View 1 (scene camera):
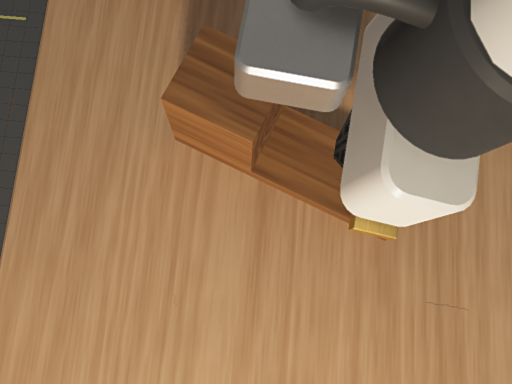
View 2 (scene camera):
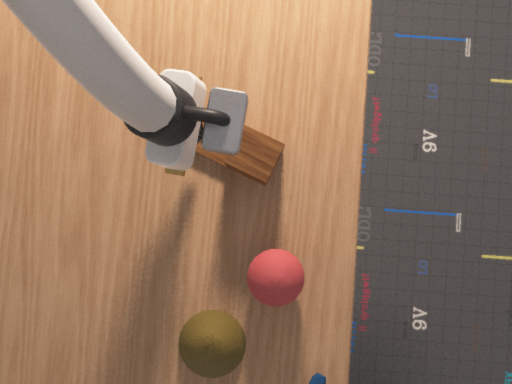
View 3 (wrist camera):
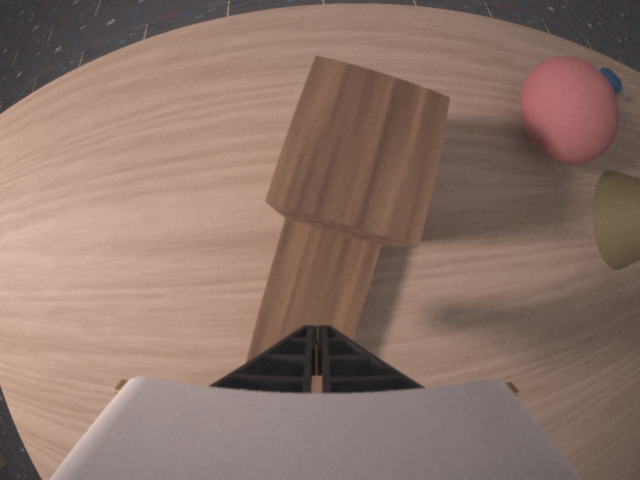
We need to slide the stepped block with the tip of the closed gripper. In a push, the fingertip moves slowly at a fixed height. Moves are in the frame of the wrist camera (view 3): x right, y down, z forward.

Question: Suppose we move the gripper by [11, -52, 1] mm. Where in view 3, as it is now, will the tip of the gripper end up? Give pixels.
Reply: [343, 212]

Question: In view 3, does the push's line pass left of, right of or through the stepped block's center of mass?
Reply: Through it

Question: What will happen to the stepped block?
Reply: It slides along with almost no turn.
